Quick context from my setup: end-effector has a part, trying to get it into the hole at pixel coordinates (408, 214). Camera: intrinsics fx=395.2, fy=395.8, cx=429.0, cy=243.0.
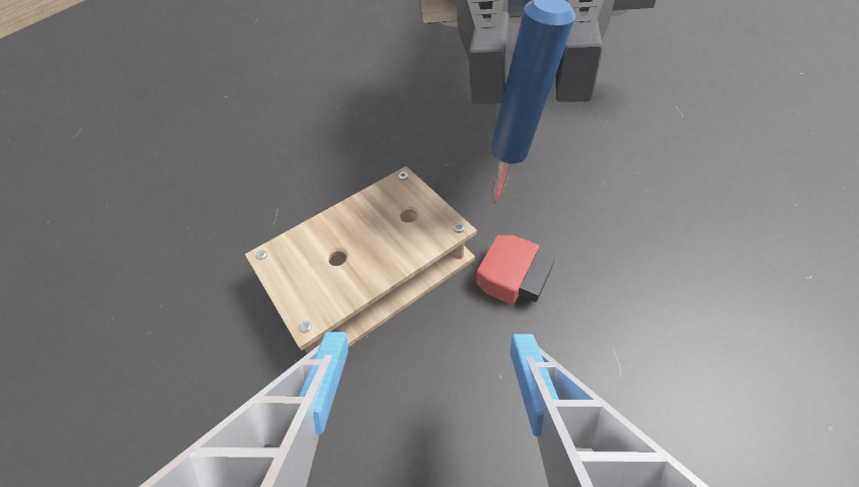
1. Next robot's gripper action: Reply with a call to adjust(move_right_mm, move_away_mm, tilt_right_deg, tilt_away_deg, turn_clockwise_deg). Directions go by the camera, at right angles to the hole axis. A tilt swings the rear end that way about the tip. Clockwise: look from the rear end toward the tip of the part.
adjust(-37.4, -0.9, -7, 2, 0)
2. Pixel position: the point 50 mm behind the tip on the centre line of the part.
(523, 103)
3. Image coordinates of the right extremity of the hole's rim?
(416, 214)
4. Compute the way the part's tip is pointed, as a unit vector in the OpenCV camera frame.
[-0.06, 0.57, 0.82]
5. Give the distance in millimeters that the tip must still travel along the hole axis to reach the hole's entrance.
5.0 mm
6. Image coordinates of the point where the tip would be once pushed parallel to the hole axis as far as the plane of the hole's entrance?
(492, 210)
